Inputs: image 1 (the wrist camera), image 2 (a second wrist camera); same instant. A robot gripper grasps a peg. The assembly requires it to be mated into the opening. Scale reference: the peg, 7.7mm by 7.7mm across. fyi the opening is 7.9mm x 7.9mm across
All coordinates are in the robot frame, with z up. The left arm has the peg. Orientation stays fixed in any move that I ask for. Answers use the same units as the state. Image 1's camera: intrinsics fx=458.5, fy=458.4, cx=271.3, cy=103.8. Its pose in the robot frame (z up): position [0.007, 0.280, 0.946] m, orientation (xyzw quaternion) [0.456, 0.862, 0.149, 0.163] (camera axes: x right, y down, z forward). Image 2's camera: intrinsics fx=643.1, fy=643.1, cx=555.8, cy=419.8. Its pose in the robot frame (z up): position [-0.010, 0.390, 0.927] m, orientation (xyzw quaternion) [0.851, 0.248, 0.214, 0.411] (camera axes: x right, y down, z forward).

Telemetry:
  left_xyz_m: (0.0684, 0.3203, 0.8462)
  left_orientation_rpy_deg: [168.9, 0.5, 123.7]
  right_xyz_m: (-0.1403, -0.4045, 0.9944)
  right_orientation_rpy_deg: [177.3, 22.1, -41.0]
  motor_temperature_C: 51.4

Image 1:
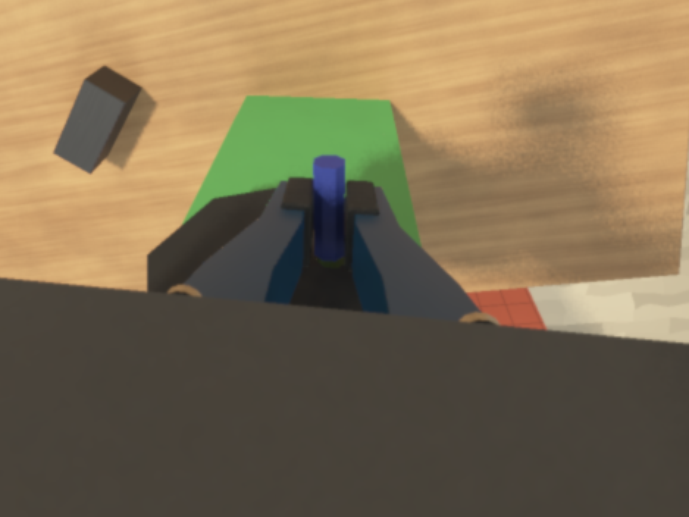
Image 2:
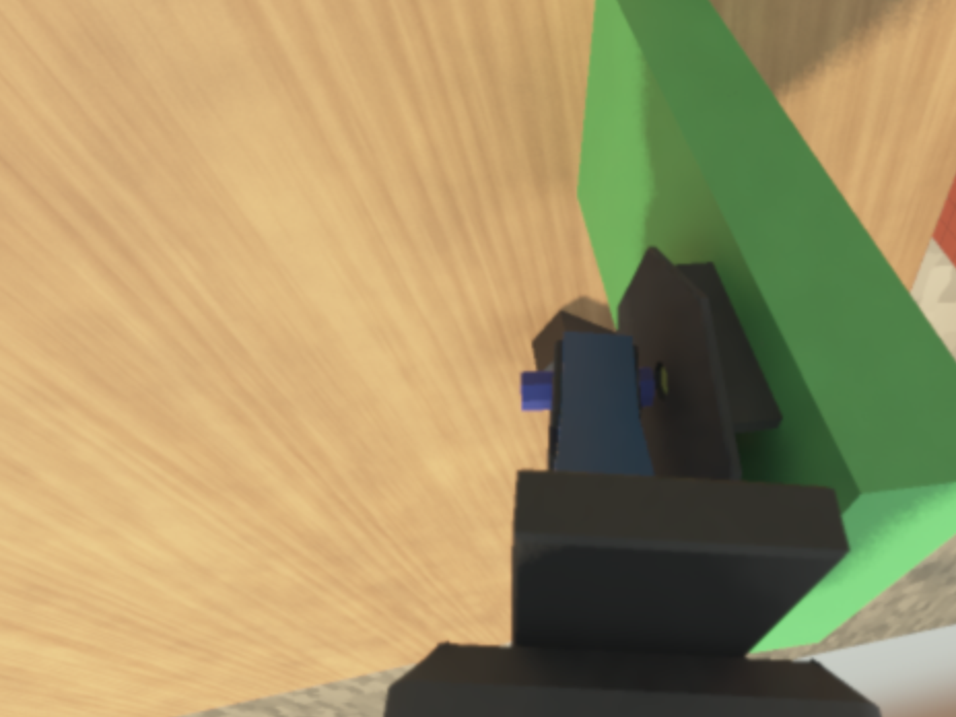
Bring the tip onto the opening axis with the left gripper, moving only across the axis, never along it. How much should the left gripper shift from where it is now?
(-0.0003, 0.0005, -0.0006)
